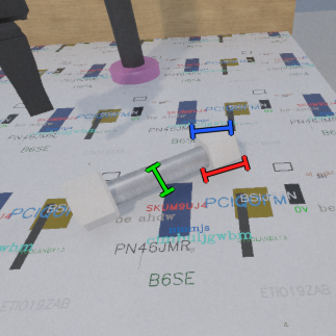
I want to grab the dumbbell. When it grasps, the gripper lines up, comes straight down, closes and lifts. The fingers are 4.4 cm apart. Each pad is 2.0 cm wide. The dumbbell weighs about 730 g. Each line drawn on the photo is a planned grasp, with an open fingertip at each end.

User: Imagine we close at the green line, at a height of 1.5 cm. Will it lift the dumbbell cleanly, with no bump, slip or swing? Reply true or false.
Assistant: true
